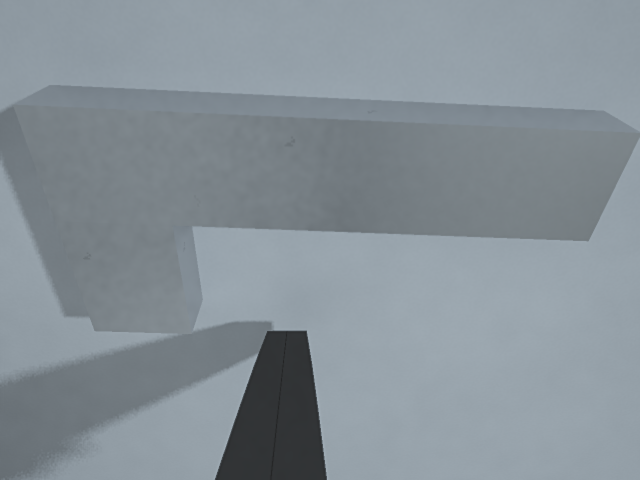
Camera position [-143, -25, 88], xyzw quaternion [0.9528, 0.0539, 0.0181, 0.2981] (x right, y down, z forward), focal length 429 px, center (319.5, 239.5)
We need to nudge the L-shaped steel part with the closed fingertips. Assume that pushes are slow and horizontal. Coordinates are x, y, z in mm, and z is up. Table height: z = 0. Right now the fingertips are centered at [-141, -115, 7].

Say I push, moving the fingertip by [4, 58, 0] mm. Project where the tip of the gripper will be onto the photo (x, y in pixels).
[330, 141]

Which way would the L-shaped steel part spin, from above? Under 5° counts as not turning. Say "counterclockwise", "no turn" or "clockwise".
counterclockwise

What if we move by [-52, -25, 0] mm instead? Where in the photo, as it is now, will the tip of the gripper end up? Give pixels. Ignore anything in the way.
[109, 384]

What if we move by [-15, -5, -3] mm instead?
[235, 340]

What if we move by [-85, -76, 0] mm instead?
[39, 467]

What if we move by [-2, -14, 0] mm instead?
[279, 373]
